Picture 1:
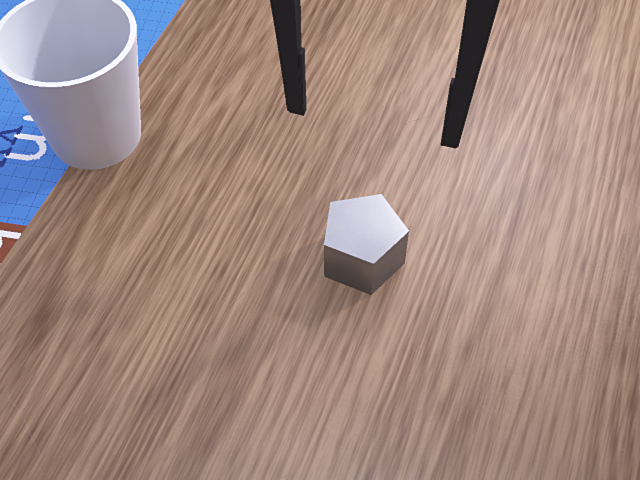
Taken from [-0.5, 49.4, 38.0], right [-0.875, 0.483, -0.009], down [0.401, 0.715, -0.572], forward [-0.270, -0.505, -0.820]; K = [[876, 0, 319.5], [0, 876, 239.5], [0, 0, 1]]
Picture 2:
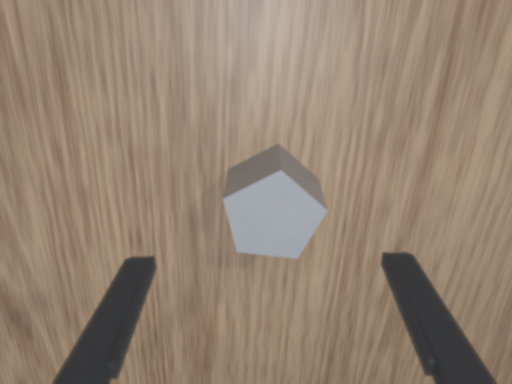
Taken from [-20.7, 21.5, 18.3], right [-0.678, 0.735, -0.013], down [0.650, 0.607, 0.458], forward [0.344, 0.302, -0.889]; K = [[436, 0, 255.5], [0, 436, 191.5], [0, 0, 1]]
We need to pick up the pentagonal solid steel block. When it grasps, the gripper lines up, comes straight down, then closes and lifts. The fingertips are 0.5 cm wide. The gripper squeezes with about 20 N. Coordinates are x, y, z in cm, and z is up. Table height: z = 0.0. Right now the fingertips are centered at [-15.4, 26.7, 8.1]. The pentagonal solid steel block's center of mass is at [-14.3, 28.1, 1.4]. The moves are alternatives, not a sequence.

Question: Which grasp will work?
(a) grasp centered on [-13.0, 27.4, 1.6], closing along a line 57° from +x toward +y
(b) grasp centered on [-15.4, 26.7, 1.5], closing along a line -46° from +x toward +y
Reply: (a)

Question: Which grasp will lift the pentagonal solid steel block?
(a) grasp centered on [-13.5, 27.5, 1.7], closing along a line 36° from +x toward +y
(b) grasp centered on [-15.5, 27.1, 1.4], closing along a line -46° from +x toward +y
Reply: (a)

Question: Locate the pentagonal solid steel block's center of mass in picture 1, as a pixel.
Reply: [362, 243]

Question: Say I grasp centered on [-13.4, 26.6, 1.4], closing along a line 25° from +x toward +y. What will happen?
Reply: A finger catches its edge, and pushes it aside.

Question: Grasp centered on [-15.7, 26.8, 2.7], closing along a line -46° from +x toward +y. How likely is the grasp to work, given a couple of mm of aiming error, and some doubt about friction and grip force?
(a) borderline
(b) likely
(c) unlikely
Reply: c

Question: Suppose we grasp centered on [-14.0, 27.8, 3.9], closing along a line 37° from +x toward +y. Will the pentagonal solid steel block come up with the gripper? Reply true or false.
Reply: false

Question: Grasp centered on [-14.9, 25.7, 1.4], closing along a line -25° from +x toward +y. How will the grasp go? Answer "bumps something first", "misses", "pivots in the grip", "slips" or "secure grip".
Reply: misses

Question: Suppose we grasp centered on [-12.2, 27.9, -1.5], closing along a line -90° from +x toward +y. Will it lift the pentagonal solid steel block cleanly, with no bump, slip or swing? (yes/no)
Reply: no
